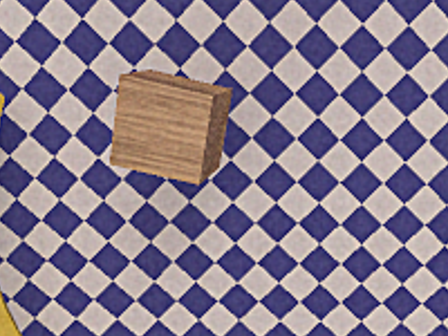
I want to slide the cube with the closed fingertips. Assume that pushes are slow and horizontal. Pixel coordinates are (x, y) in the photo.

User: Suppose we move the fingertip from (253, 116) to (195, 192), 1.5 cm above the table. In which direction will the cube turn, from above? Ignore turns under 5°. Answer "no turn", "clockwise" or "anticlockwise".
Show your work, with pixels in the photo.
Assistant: In the photo, it goes mostly down.
The center of mass is at (173, 125).
The push's line passes right of the center of mass.
Pushing down, right of the center of mass, turns it clockwise.
Answer: clockwise
